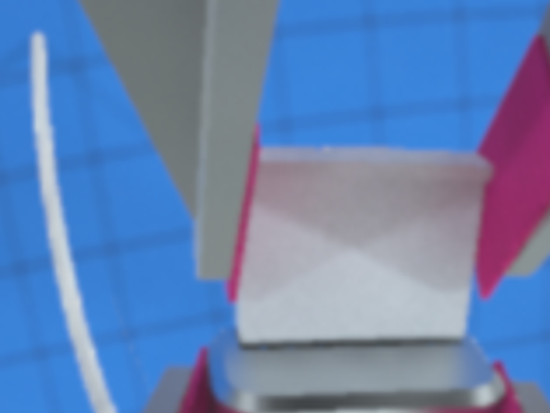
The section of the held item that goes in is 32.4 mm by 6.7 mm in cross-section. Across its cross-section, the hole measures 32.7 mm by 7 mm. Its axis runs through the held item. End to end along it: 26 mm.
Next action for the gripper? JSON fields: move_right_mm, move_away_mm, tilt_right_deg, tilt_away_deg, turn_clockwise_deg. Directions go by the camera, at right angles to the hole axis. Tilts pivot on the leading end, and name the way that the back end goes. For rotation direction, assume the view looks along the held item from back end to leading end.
{"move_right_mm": 0.0, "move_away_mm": 0.0, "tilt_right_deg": 0, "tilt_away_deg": 0, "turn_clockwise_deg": 0}
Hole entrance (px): (349, 336)
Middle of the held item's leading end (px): (350, 329)
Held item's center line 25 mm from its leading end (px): (363, 163)
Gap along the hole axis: 1.0 mm
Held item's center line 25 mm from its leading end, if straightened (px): (363, 162)
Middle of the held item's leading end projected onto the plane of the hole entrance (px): (349, 336)
